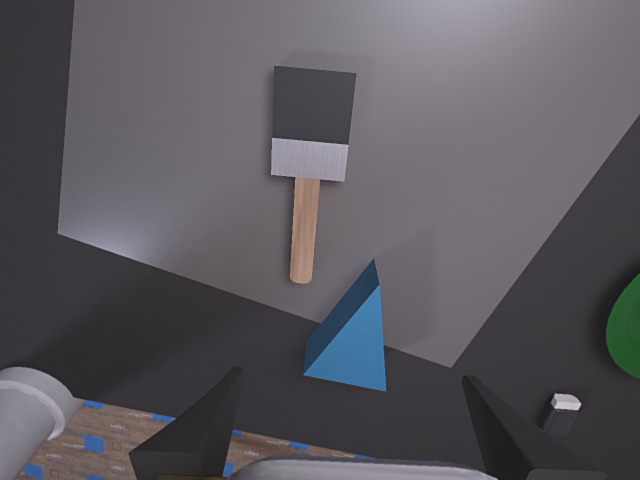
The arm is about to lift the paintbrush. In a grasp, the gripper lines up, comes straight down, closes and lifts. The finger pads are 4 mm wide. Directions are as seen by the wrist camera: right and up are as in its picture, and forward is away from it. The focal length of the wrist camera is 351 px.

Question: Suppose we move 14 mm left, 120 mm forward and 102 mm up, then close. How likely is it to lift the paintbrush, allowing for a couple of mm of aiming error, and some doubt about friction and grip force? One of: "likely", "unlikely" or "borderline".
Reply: likely

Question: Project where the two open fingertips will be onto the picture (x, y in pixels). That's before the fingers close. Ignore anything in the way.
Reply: (260, 174) and (378, 176)

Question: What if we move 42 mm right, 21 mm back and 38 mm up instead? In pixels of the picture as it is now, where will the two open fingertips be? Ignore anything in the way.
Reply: (352, 284) and (610, 291)

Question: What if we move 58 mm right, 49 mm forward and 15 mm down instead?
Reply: (370, 365) and (534, 371)
